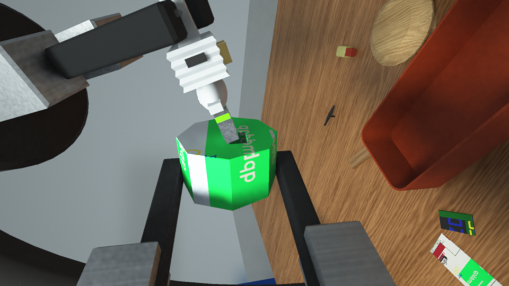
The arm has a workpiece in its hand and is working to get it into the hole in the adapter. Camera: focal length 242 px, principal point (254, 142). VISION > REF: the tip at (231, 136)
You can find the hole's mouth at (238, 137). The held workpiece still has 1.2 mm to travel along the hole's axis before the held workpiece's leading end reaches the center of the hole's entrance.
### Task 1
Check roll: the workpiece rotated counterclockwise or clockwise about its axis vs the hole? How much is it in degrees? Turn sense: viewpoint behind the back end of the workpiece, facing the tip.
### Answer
4° counterclockwise
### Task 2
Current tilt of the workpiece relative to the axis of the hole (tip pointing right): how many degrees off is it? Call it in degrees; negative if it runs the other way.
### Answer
18
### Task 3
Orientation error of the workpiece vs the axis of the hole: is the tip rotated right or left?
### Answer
right
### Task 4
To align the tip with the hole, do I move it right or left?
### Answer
right
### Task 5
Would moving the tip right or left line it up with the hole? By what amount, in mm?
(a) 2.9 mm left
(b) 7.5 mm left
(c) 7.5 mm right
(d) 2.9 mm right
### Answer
d
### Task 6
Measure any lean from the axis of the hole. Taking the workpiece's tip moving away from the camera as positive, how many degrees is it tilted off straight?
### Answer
4°
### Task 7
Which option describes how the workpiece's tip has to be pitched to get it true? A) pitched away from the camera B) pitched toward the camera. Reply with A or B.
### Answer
B
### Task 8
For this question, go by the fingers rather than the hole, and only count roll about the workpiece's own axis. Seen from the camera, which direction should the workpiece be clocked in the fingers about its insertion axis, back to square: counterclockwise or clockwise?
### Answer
clockwise
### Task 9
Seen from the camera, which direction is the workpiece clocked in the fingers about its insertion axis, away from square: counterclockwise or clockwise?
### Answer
counterclockwise
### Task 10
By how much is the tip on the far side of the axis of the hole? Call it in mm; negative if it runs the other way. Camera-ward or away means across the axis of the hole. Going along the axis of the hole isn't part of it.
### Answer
-1.0
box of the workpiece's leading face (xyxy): [224, 129, 238, 143]
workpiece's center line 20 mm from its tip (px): (213, 94)
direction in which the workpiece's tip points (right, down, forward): [0.30, 0.80, 0.52]
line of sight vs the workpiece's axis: 62°
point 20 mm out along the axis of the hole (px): (236, 92)
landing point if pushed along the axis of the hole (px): (231, 138)
